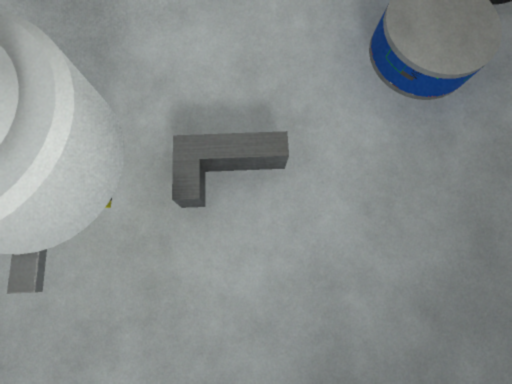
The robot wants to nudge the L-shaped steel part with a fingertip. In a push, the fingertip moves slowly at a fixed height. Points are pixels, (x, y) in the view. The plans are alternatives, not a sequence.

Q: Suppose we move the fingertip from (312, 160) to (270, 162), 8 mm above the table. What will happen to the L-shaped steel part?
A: It slides along with almost no turn.

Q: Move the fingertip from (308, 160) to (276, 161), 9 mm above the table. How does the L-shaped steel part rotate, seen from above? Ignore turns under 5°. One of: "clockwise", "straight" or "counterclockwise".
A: straight

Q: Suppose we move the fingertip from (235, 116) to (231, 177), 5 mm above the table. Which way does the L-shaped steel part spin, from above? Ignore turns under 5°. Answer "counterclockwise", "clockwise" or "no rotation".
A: clockwise
